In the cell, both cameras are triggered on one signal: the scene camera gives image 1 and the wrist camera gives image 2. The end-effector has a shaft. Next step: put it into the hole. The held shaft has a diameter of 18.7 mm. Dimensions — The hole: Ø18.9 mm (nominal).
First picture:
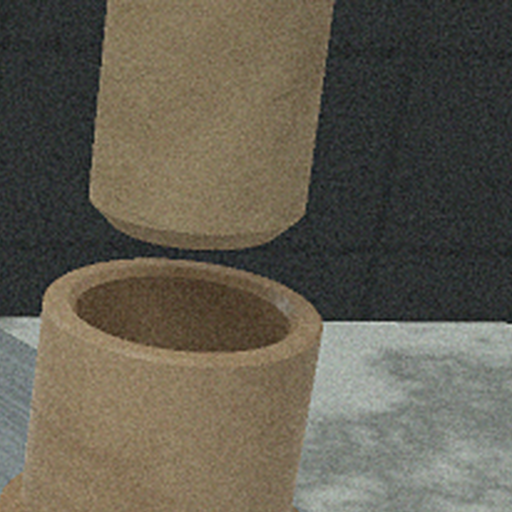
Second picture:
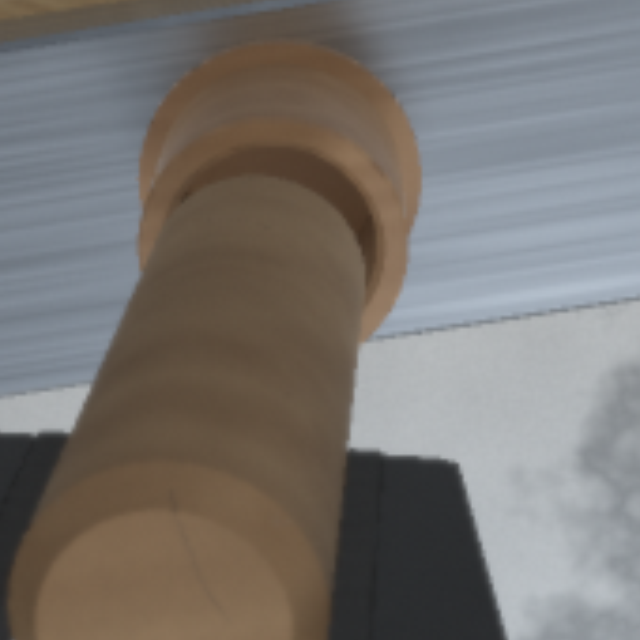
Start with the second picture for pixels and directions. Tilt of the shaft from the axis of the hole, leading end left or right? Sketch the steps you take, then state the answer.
Leading end at (259, 271)
50 mm back along its center line: (186, 545)
If it were straight, that would be at (226, 547)
The difference has a component of 40.4 px left
At about 16.23 px/mm, that's 40.4 / 16.23 = 2.5 mm
Its back end leans asin(2.5 / 50) = 3° that way, so its leading end points right
=> right
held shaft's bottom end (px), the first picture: (194, 223)
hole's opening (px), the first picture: (183, 307)
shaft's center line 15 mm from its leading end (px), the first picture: (213, 52)
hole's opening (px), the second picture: (273, 248)
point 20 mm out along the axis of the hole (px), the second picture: (264, 330)
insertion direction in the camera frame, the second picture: [0.00, -0.20, 0.98]
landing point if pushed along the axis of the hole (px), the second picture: (262, 243)
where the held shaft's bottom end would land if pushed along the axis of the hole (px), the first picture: (182, 303)

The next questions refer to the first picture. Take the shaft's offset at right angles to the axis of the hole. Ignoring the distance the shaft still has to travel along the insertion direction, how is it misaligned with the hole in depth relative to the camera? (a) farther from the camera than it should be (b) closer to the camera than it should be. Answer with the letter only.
a

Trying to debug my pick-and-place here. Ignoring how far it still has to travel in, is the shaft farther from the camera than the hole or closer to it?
Farther
